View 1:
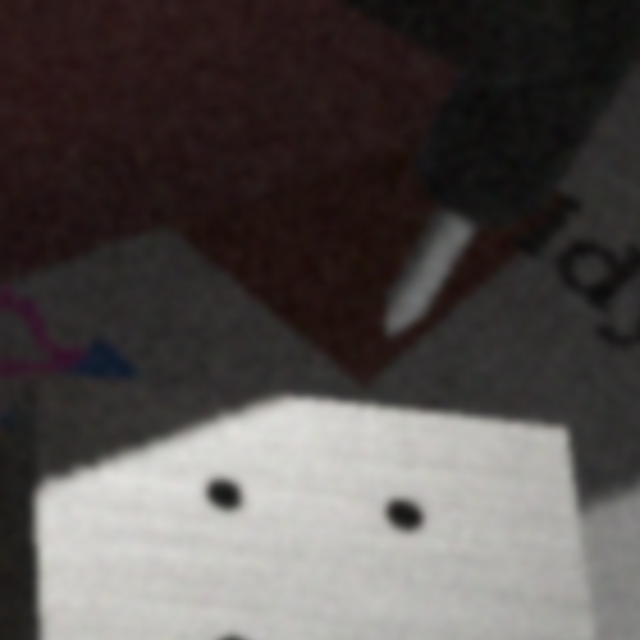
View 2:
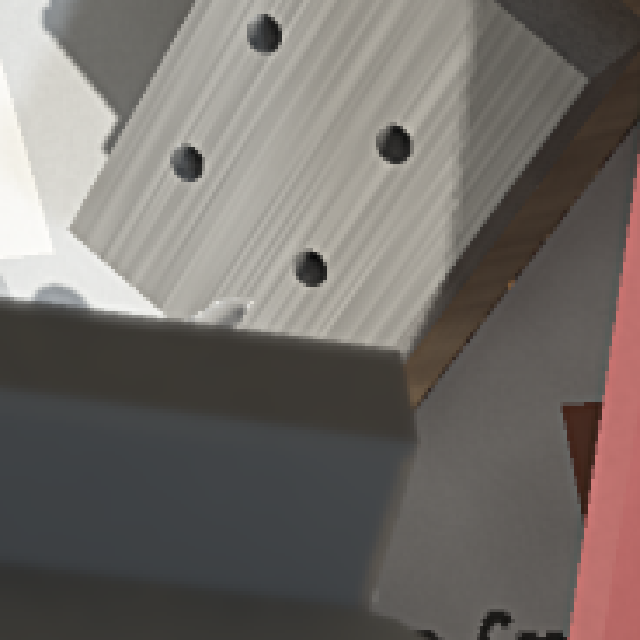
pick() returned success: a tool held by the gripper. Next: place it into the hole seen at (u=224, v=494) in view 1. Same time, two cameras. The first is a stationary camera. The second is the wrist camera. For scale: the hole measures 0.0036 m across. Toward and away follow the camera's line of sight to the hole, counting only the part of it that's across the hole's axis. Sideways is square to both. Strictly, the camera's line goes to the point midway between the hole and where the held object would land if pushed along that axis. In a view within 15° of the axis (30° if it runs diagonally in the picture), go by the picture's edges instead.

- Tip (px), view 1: x=389, y=332
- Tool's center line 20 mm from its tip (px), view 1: x=478, y=181
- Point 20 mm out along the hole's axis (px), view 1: x=305, y=367
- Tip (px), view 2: x=250, y=299
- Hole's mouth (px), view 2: x=394, y=144
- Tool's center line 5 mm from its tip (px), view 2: x=221, y=318
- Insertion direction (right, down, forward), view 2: [0.55, -0.49, 0.68]
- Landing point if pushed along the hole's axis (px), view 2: x=378, y=203
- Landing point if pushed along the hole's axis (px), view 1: x=287, y=483

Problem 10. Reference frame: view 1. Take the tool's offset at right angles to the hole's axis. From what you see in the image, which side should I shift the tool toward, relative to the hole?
The left

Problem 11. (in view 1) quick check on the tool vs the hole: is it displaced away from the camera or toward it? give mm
away from the camera, 4.3 mm

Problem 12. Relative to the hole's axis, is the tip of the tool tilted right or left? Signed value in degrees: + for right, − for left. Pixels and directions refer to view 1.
2

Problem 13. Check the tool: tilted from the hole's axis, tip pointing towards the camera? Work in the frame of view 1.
No
